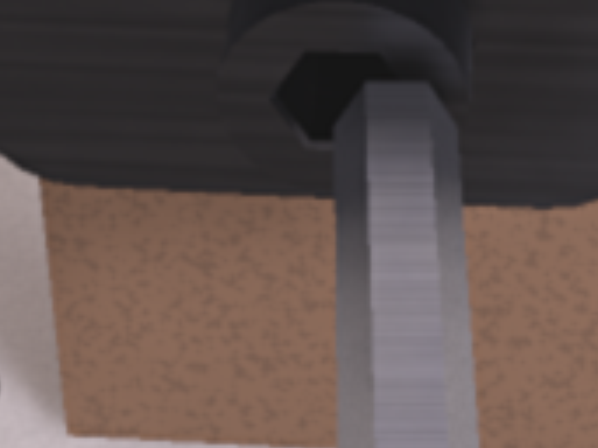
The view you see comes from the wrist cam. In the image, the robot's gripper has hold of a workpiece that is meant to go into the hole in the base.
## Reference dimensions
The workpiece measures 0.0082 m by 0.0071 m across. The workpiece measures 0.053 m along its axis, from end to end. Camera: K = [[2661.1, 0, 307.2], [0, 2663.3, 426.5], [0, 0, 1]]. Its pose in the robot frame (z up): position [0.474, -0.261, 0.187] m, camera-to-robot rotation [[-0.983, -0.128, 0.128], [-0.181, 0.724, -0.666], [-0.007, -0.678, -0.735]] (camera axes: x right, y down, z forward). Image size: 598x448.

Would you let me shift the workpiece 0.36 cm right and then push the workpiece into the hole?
Not yet. That move goes the wrong way. Tilt the workpiece's tail end 4° left and 5° to the far side, pivoting on its tip. Move the workpiece 0.36 cm left. Then guide it straight in.
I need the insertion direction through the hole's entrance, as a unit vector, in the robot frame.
[0.10, -0.99, 0.00]
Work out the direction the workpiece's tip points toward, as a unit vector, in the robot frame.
[0.18, -0.98, -0.08]
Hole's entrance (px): (342, 102)
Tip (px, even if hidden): (395, 122)
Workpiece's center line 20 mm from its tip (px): (403, 317)
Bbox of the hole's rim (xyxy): [279, 55, 405, 147]
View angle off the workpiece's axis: 36°
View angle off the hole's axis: 41°
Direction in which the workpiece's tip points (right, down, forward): [0.00, -0.68, 0.73]
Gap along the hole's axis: 0.18 cm
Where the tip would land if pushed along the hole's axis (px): (396, 105)
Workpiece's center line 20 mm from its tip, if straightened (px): (376, 335)
